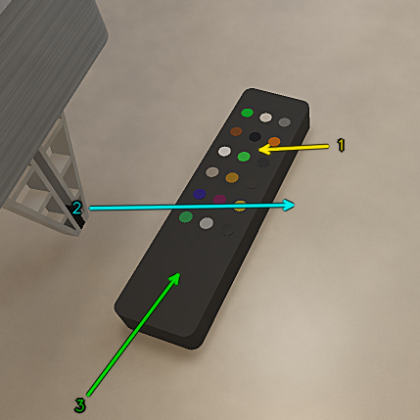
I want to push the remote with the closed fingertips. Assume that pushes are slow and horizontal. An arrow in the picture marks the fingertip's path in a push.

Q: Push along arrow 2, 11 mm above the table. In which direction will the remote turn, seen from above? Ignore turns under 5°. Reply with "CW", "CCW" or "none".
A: CCW
